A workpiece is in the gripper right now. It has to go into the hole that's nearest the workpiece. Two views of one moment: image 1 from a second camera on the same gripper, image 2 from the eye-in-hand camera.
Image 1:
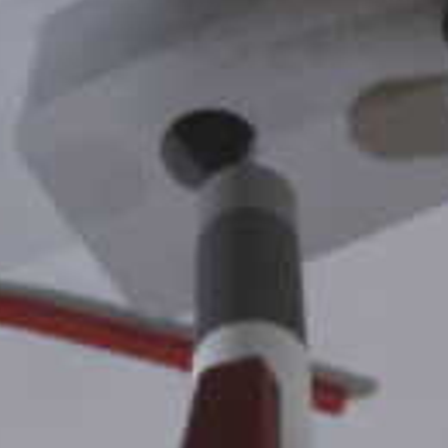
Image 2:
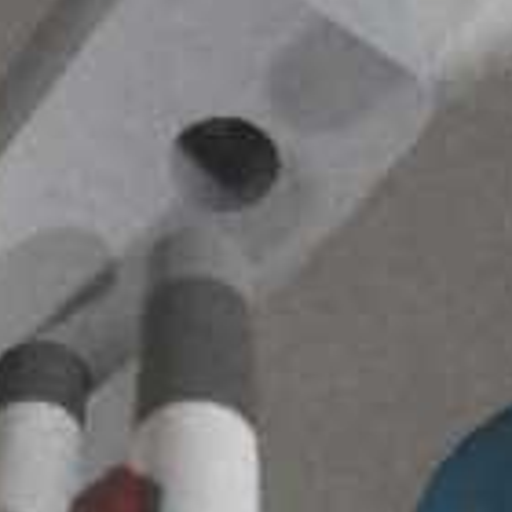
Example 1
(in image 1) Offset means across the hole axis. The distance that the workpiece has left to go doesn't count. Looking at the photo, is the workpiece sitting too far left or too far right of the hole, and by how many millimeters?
Too far right, 3.9 mm

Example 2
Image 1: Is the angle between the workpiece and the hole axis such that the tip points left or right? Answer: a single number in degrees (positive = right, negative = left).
-1

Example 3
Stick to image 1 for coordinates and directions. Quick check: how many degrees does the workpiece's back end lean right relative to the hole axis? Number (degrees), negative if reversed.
1

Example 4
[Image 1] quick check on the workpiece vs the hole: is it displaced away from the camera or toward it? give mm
toward the camera, 2.2 mm

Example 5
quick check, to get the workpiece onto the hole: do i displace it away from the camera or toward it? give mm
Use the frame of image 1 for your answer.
away from the camera, 2.2 mm
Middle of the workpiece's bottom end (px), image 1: (246, 204)
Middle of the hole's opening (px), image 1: (211, 151)
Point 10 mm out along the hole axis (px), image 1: (209, 203)
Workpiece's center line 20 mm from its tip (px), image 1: (249, 325)
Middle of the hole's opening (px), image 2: (223, 165)
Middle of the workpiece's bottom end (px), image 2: (197, 270)
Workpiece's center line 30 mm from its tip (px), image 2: (193, 482)
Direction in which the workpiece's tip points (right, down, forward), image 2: [0.02, -0.61, 0.79]
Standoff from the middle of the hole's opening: 13.2 mm
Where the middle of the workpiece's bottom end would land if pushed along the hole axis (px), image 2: (197, 196)
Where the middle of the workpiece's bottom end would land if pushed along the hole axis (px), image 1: (246, 135)

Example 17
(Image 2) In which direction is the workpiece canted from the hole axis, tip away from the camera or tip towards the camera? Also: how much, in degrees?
Towards, 1°
